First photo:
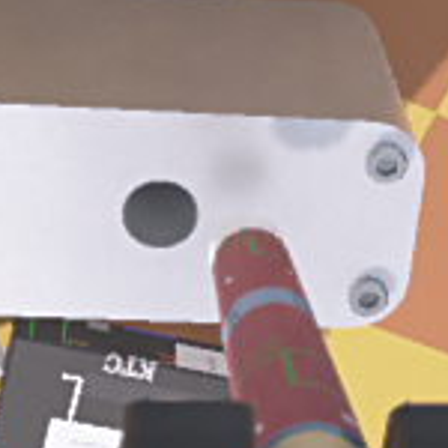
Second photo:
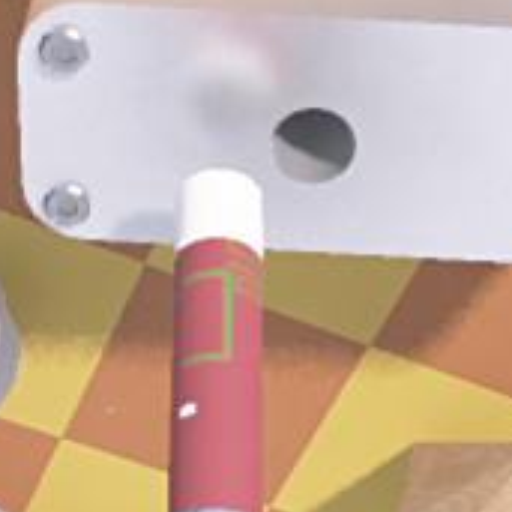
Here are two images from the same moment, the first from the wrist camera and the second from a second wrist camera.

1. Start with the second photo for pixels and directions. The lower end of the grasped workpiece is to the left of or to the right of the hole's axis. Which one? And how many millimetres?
left, 11.0 mm

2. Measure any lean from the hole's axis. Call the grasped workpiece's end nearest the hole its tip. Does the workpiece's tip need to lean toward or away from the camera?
It needs to lean away from the camera.

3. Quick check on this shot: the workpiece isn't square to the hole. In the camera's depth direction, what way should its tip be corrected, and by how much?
Away from the camera, 18°

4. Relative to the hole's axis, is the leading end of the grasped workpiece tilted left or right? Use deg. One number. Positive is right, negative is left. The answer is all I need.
-1
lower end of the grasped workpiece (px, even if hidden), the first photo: (247, 251)
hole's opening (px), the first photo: (160, 214)
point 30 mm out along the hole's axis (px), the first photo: (163, 333)
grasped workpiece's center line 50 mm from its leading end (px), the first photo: (274, 348)
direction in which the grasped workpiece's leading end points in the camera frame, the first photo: [-0.06, -0.22, 0.97]
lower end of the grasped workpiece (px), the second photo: (218, 192)
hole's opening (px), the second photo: (313, 146)
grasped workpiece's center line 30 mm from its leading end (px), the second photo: (216, 413)
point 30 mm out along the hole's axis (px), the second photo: (319, 291)
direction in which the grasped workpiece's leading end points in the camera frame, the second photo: [-0.01, -0.84, 0.54]
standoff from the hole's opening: 10.4 mm
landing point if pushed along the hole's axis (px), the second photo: (220, 146)
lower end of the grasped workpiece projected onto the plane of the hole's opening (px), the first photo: (242, 213)

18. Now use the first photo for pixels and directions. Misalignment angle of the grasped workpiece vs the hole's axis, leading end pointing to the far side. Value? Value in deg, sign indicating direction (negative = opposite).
18
